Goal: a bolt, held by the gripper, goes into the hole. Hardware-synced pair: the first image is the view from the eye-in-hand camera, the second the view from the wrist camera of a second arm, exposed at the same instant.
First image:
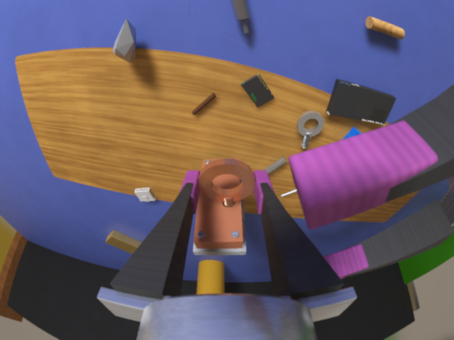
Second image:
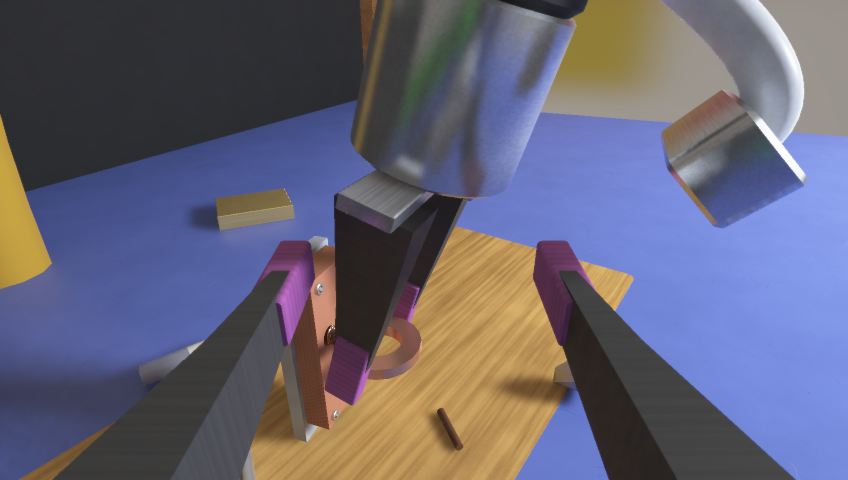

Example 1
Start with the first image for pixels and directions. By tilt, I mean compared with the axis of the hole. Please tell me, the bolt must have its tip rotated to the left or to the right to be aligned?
To the left.
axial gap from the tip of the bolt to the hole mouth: 1.6 mm
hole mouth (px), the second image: (329, 335)
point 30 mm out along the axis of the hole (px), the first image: (227, 178)

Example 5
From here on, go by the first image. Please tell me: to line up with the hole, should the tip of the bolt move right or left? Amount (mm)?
left, 0.8 mm
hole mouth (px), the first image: (228, 202)
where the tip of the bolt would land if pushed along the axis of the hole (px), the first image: (229, 204)
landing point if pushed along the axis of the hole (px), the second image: (328, 333)
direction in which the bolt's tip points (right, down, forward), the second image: [-0.96, -0.15, 0.25]
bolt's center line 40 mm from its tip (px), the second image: (407, 351)
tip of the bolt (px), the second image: (331, 334)
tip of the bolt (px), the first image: (229, 203)
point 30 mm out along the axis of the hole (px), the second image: (384, 348)
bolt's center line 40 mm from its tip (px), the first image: (225, 167)

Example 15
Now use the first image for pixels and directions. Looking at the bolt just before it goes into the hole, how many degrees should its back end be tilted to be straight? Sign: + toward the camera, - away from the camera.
+1.9°

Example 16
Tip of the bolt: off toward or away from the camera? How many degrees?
Toward, 1.9°
